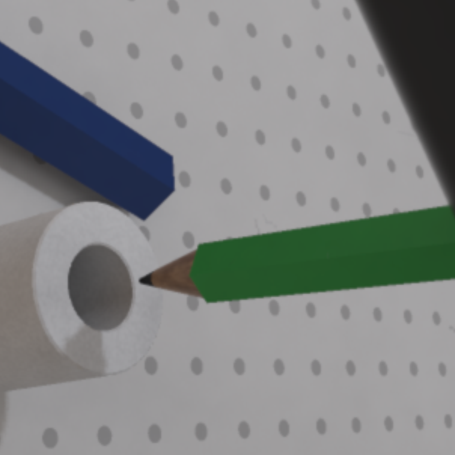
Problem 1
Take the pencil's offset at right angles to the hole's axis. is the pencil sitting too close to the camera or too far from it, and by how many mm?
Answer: too close to the camera, 1.0 mm

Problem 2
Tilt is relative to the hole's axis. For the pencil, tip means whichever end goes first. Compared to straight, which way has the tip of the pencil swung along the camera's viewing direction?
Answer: Away from the camera

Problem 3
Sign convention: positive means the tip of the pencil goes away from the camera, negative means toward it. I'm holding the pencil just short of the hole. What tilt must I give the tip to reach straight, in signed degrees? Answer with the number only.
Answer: -9

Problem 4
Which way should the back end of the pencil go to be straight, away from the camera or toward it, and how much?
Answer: Away from the camera, 9 degrees.

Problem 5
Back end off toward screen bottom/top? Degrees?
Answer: Toward screen bottom, 3°

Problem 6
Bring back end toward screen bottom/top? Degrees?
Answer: Toward screen top, 3°
